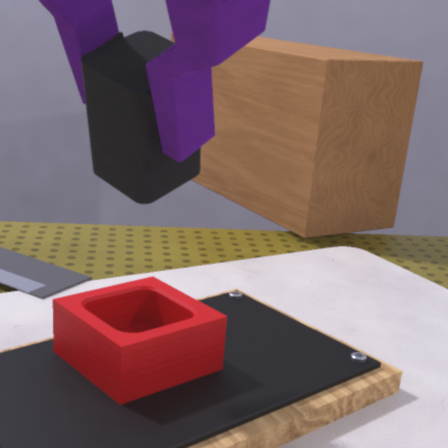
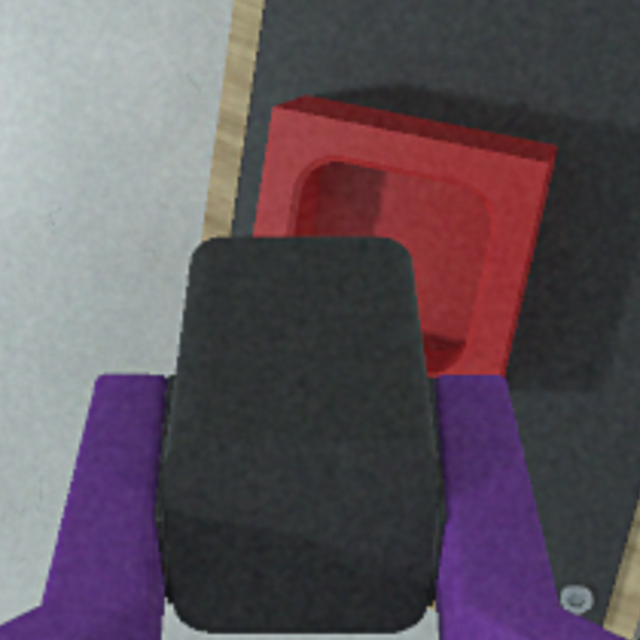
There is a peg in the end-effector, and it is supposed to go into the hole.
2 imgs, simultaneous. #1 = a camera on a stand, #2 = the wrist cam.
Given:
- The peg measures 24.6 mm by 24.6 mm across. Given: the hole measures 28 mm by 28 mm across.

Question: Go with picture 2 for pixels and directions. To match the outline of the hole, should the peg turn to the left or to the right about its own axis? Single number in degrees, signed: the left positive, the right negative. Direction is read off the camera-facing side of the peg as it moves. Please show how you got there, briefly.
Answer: Across its leading end, its midline runs from [193, 330] to [409, 331]
Matched to the hole, that would run from [193, 319] to [407, 342]
So it's rolled about 7° to the left
=> -7

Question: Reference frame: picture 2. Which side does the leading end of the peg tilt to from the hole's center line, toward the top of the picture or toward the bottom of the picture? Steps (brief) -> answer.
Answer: Leading end at [301, 330]
30 mm back along its center line: [300, 507]
If it were straight, that would be at [220, 412]
The difference has a component of 97.2 px toward the bottom of the picture
At about 9.93 px/mm, that's 97.2 / 9.93 = 9.8 mm
Its back end leans asin(9.8 / 30) = 19° that way, so its leading end points toward the top of the picture
=> up

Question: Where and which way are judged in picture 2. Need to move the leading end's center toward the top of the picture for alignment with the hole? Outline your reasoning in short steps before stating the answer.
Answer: Leading end at [301, 330], hole at [382, 270]
Gap along the axis ≈ 43.3 mm
Pushed straight in, it lands at [375, 254]
Its miss has a component of 15.9 px toward the top of the picture
Scale that way ≈ 6.83 px/mm
Offset = 15.9 / 6.83 = 2.3 mm
=> no

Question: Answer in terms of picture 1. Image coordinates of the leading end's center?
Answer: [146, 170]

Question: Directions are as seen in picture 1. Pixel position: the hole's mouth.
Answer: [139, 307]

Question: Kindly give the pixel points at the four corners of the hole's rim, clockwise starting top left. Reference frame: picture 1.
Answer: [77, 301], [149, 284], [201, 313], [127, 334]

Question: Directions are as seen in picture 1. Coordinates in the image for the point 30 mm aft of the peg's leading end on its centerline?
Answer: [142, 77]

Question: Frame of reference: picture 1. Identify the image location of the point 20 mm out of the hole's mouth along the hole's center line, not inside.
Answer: [141, 247]

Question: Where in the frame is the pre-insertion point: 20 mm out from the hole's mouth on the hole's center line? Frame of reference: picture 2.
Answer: [352, 303]

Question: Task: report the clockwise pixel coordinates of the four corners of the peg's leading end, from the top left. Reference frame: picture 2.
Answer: [187, 236], [415, 236], [403, 416], [198, 415]

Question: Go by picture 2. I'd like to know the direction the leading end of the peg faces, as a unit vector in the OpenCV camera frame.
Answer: [0.00, -0.62, 0.78]

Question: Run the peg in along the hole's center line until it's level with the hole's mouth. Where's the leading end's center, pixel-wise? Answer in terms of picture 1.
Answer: [142, 304]
